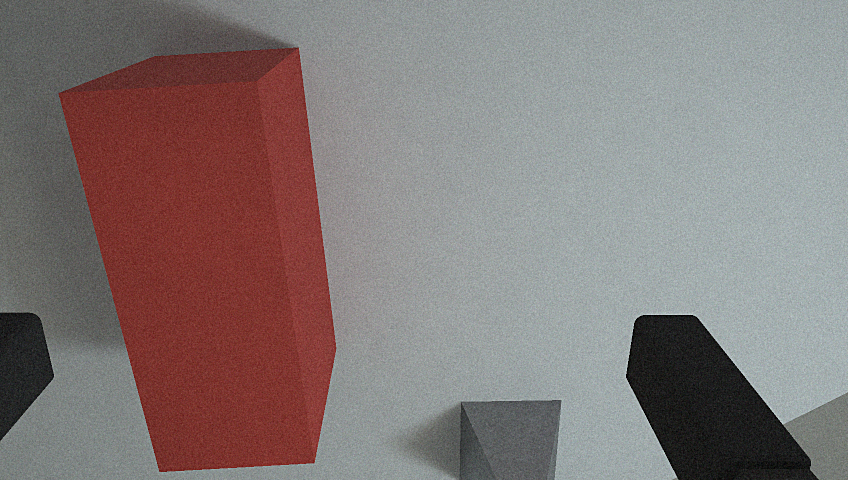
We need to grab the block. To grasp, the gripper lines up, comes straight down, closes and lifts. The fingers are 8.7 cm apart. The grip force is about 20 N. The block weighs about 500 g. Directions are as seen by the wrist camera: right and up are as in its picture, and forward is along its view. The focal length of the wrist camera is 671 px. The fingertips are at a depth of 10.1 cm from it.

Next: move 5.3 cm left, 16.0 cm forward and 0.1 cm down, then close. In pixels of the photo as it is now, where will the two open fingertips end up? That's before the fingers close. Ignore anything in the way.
(144, 283) and (368, 284)

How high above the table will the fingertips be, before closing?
2.9 cm

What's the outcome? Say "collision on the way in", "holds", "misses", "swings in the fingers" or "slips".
holds

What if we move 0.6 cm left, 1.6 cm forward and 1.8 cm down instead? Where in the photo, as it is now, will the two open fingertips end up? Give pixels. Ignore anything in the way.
(66, 435) and (568, 435)

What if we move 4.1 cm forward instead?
(158, 315) and (570, 317)

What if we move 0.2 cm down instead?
(49, 357) and (629, 358)

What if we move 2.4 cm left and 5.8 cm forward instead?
(82, 307) and (452, 309)
